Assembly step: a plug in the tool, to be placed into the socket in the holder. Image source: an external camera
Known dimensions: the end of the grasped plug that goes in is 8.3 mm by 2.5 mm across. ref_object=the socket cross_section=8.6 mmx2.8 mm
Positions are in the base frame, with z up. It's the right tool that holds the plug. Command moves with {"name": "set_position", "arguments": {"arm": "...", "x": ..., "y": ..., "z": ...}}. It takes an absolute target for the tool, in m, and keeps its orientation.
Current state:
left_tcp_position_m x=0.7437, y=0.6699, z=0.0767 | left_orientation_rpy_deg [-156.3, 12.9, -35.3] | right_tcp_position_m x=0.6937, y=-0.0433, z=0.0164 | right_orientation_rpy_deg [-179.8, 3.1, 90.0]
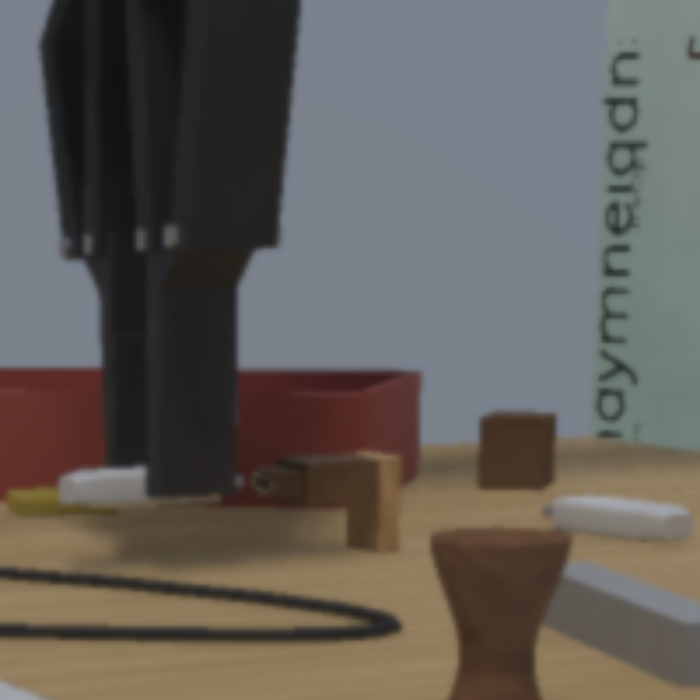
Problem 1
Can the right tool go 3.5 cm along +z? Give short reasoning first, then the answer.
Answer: Now at x=0.6937, y=-0.0433, z=0.0164
Move by x=0.0000, y=0.0000, z=0.0350
x: 0.6937 + 0.0000 = 0.6937
y: -0.0433 + 0.0000 = -0.0433
z: 0.0164 + 0.0350 = 0.0514
So: {"name": "set_position", "arguments": {"arm": "right", "x": 0.6937, "y": -0.0433, "z": 0.0514}}
